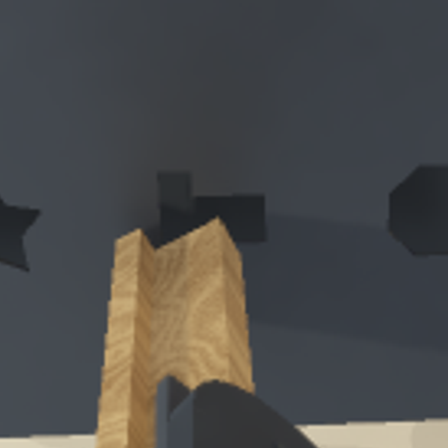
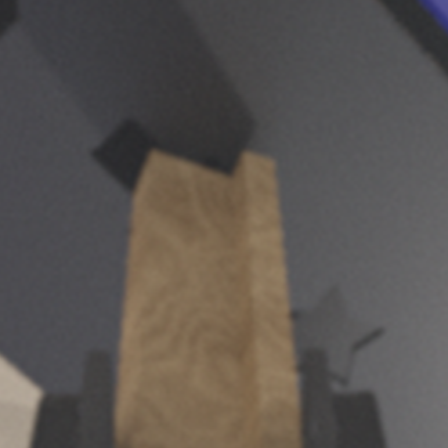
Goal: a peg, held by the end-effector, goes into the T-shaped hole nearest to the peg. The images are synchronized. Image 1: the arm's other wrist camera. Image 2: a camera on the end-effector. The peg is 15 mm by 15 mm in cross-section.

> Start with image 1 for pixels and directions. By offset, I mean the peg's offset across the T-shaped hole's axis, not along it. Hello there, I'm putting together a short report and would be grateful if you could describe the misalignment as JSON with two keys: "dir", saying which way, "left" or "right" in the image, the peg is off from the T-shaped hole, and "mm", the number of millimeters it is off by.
{"dir": "left", "mm": 4.3}
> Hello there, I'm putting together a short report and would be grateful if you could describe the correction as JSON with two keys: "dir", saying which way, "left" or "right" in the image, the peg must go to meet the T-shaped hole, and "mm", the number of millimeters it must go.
{"dir": "right", "mm": 4.3}
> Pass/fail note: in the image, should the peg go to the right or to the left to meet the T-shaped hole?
To the right
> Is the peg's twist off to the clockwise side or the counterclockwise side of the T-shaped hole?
counterclockwise
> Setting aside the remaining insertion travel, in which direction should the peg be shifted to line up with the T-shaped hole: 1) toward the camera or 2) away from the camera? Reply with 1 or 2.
1
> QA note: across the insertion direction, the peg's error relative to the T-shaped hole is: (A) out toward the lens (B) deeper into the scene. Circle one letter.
B
